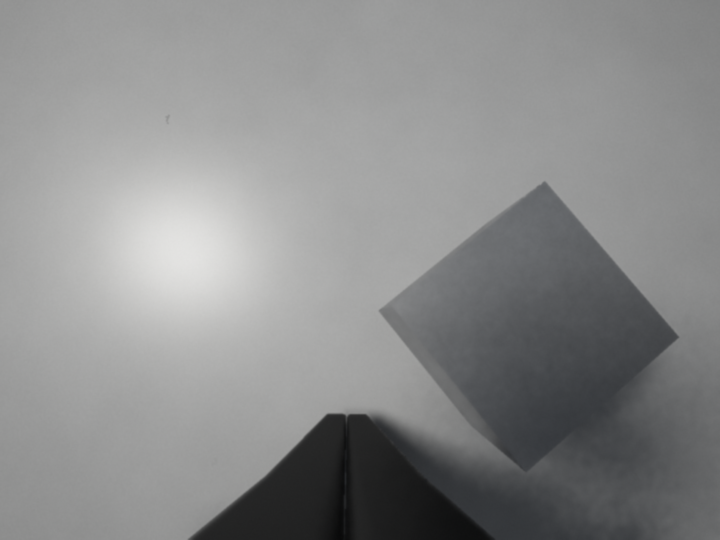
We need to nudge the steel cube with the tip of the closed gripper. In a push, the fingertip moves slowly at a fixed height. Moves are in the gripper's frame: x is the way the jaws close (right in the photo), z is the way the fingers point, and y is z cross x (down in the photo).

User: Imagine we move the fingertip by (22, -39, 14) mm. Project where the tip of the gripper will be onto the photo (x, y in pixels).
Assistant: (424, 291)

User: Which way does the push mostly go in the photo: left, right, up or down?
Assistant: up

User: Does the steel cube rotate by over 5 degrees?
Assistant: Yes
